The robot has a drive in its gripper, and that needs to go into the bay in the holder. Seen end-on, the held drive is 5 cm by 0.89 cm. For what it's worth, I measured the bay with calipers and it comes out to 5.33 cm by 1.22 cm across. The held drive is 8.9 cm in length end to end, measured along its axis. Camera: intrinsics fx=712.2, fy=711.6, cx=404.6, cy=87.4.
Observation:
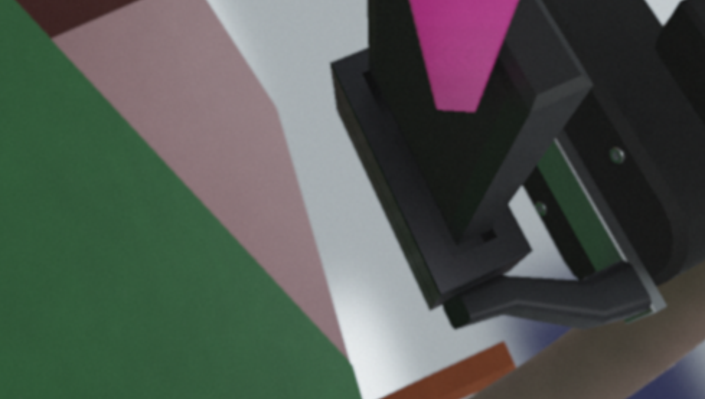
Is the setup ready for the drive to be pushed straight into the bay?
Yes. It's lined up and straight, so push it straight in.
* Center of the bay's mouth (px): (426, 151)
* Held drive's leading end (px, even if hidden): (426, 147)
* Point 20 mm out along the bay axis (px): (432, 124)
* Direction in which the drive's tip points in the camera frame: [-0.04, 0.39, 0.92]
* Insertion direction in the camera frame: [-0.04, 0.39, 0.92]
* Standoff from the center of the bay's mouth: 4.0 mm
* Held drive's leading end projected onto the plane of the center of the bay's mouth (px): (425, 152)
